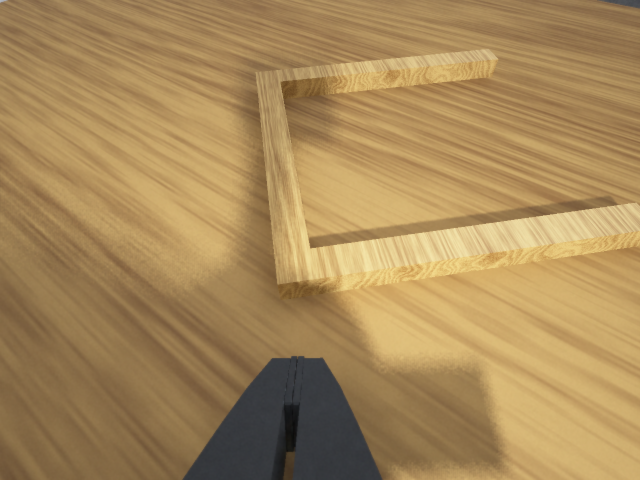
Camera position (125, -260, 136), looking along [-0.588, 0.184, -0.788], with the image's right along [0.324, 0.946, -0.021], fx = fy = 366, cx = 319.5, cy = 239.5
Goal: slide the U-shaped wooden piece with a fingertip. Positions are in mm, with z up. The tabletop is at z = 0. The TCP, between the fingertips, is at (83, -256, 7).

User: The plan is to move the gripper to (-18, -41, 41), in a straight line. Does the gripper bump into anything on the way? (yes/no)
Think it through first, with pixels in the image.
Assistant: Path of the gripper's tip: (298, 377) to (620, 44)
Height above the table: 7 mm to 41 mm
After 66 mm, a finger hits the U-shaped wooden piece at (401, 265).
Answer: yes

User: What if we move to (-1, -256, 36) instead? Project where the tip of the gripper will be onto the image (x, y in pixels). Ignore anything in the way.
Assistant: (235, 161)

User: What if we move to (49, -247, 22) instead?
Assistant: (292, 268)
